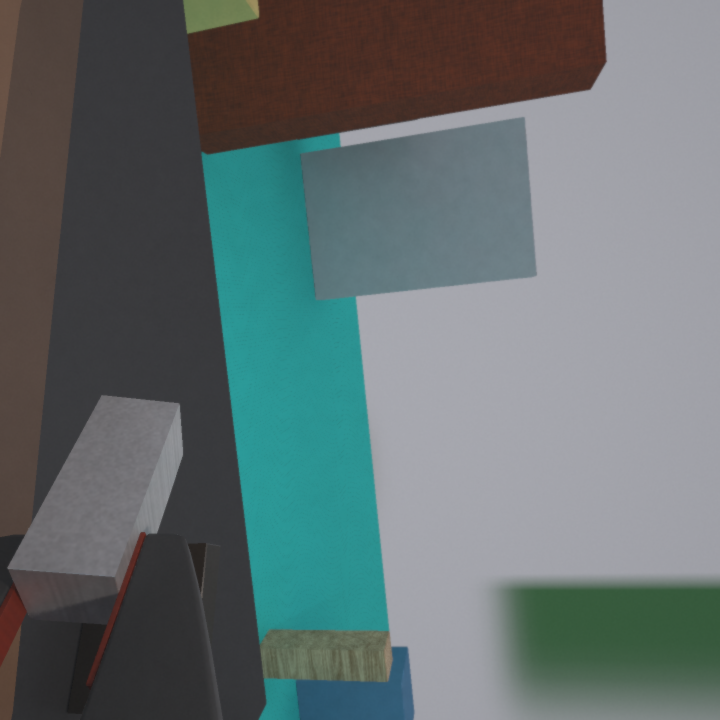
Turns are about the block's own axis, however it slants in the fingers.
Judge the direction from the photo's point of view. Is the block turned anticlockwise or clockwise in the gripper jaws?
Clockwise
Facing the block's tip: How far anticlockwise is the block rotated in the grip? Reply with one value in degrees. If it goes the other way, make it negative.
+9
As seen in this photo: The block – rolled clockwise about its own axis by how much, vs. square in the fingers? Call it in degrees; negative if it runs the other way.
+9
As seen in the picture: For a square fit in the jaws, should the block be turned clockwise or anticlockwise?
Anticlockwise
